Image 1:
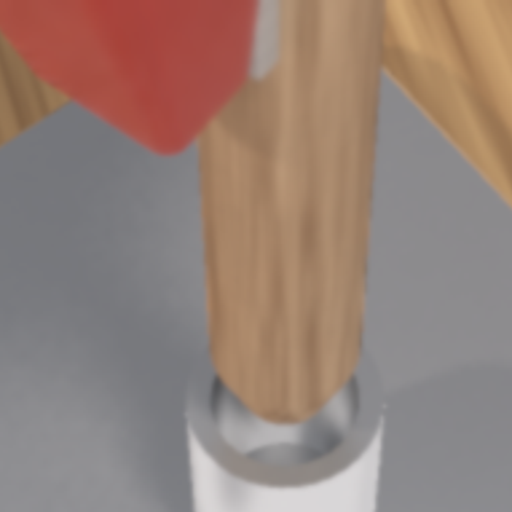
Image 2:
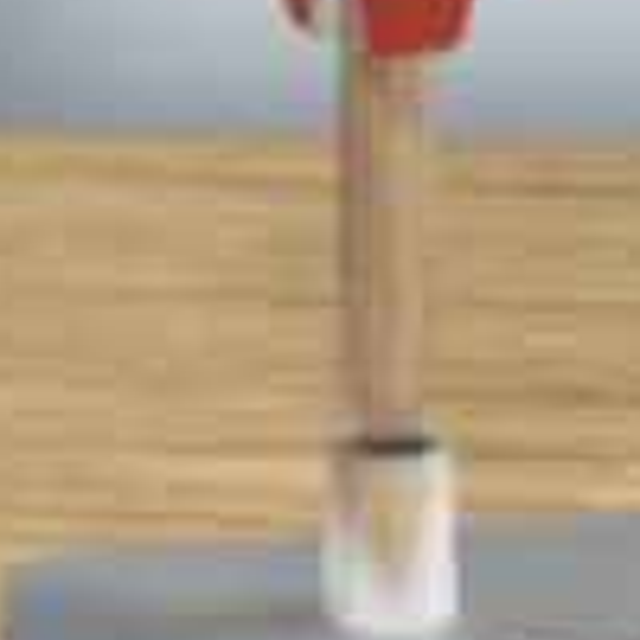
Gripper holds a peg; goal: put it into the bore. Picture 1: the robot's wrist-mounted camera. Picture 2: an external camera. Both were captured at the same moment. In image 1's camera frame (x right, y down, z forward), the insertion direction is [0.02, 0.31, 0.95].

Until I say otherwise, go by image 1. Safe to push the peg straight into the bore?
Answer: Yes. It's lined up and straight, so slide it straight in.
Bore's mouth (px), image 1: (285, 398)
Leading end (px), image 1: (284, 387)
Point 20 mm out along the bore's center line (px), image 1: (285, 200)
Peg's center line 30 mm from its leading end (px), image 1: (287, 52)
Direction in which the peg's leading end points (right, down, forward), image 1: [0.02, 0.32, 0.95]
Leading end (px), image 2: (388, 430)
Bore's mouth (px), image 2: (388, 445)
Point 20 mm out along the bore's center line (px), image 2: (387, 230)
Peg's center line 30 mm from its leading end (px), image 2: (385, 106)
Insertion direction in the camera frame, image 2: [0.00, 0.99, 0.11]
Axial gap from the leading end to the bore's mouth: 1 mm
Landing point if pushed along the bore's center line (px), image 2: (388, 445)
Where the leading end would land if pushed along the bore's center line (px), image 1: (284, 398)
